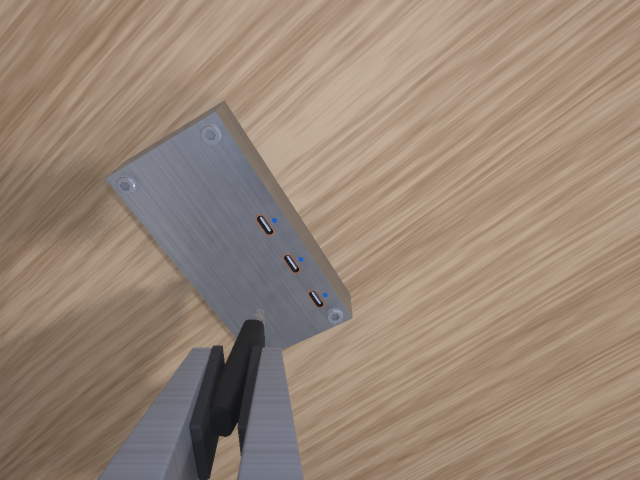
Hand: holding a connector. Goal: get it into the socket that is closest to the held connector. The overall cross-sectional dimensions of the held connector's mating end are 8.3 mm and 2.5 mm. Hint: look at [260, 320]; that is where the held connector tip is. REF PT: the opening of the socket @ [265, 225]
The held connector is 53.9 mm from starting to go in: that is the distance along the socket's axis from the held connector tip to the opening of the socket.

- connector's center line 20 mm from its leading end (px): [242, 366]
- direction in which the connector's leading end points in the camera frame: [0.11, -0.42, 0.90]
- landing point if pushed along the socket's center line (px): [276, 232]
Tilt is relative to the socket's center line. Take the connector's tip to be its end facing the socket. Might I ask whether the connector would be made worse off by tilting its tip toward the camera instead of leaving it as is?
No
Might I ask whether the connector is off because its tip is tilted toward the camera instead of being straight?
No
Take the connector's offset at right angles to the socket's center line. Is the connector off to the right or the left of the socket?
It's off to the right.
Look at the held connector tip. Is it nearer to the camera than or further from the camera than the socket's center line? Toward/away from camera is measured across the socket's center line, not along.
further
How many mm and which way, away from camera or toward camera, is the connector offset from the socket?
2.2 mm away from the camera.
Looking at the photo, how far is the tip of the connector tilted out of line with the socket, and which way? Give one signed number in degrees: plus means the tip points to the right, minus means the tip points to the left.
7°
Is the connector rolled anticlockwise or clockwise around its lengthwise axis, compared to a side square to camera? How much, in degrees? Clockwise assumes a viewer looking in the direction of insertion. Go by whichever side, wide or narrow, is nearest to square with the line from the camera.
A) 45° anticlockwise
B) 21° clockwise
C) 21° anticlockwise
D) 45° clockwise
C
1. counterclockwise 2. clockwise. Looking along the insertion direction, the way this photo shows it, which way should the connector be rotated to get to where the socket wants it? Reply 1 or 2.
1
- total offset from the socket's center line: 5.1 mm
